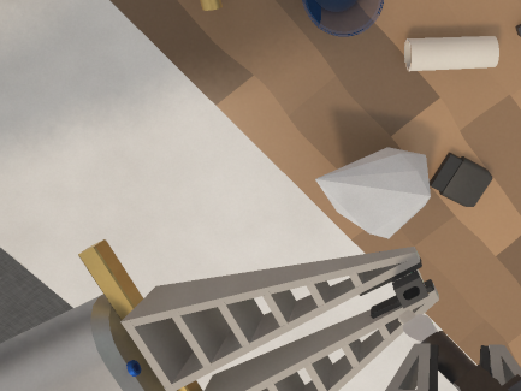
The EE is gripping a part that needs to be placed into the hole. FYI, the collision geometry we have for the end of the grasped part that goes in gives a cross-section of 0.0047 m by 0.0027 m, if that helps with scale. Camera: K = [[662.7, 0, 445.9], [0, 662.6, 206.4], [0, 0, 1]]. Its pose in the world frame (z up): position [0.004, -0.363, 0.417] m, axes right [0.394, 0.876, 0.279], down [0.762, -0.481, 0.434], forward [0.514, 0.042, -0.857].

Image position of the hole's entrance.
(411, 293)
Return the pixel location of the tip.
(405, 316)
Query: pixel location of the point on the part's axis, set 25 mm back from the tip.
(432, 342)
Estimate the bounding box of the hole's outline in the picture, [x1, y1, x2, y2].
[403, 286, 420, 299]
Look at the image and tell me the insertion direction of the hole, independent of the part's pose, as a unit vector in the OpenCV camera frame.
[-0.16, -0.20, 0.97]
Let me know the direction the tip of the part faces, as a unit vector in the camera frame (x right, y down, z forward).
[-0.32, -0.11, 0.94]
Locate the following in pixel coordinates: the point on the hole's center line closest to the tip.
(416, 308)
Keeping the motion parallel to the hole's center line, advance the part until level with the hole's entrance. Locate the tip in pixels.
(401, 299)
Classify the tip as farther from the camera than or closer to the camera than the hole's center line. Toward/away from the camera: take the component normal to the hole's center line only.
Farther
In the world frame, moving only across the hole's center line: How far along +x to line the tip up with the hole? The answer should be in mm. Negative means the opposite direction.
0
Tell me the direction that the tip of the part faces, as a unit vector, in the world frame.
[0.27, -0.19, -0.94]
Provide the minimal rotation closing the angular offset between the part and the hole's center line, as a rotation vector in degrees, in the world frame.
[10, 0, 3]
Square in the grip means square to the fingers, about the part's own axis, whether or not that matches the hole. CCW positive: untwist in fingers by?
-32°
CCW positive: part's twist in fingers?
+32°
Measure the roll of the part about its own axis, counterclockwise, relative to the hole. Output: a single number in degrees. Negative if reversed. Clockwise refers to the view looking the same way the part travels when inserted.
4
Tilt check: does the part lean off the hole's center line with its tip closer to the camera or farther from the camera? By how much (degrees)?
2° farther
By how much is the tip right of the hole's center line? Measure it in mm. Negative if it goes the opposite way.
-4
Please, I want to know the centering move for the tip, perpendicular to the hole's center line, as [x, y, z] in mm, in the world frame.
[-0.3, 3.7, -0.1]
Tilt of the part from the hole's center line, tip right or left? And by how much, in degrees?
11° left
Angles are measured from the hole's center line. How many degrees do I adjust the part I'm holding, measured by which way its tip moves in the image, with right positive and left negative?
11°
